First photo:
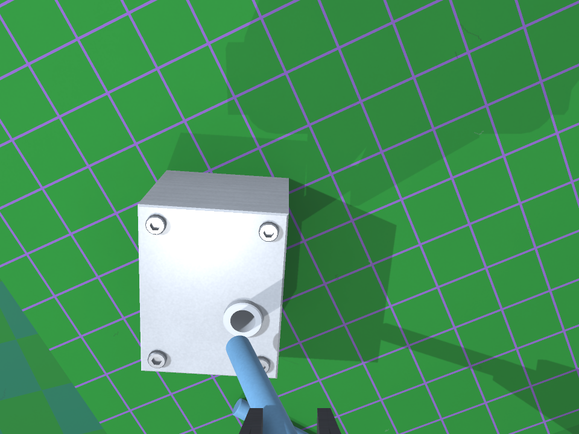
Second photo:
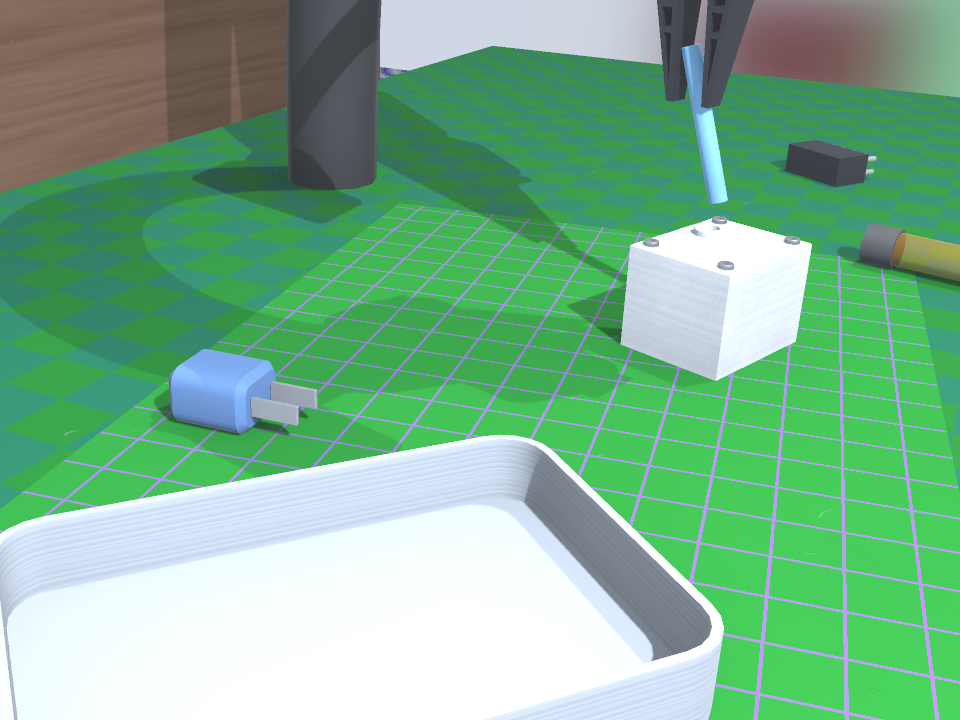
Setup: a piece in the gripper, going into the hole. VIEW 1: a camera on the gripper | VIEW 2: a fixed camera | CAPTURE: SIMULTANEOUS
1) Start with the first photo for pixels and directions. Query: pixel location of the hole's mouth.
[242, 321]
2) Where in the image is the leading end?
[237, 346]
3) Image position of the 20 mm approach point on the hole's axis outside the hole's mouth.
[237, 358]
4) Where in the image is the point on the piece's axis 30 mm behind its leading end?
[266, 406]
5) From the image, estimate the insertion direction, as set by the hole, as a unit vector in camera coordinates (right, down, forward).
[0.00, -0.32, 0.95]
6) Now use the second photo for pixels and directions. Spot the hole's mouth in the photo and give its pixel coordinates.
[710, 227]
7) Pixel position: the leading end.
[718, 202]
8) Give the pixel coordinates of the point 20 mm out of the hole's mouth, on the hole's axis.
[716, 177]
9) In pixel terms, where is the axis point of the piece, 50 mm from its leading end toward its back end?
[695, 71]
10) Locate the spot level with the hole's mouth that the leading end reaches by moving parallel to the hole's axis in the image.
[715, 226]
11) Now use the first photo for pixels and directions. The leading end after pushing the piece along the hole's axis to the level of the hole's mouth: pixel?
[240, 329]
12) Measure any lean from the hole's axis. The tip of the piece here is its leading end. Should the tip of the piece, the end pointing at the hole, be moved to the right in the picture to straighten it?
Yes
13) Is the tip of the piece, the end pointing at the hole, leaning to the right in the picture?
No
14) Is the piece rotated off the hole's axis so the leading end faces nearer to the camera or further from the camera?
Further
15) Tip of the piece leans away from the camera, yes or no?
Yes
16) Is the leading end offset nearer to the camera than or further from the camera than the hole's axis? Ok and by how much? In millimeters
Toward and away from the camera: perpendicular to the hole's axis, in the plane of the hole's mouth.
Further, 2.8 mm
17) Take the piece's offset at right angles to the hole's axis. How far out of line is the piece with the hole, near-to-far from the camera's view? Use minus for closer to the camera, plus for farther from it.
+2.8 mm
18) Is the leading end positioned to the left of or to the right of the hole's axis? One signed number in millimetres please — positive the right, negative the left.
-0.3
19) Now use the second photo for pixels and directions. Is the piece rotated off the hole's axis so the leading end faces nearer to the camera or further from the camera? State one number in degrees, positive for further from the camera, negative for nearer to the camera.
-7
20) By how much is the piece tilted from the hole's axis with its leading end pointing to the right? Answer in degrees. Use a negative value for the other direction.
17
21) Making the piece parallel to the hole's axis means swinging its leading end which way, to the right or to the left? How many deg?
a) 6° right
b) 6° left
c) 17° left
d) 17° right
c
